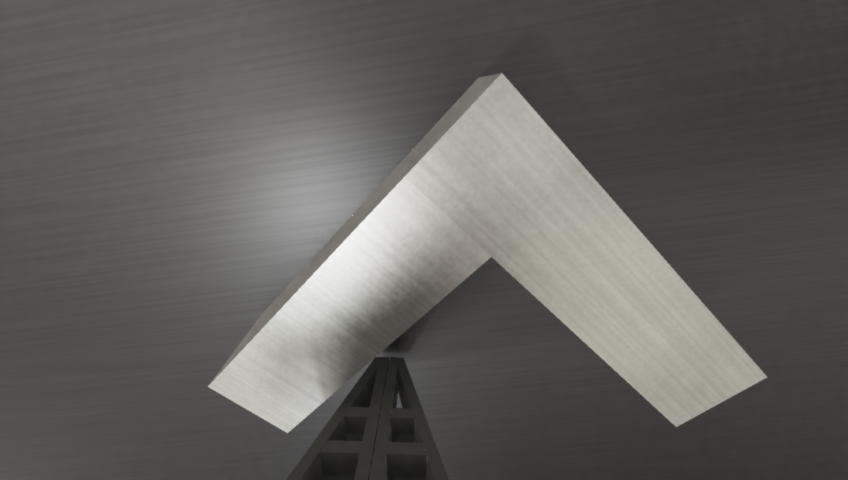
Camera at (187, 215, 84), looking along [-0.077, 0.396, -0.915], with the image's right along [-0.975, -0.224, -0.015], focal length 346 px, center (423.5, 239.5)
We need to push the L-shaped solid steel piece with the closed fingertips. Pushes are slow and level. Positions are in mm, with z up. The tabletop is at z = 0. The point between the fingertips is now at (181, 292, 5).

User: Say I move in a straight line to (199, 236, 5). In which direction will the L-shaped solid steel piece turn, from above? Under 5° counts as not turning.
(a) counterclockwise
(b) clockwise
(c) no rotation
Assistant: b
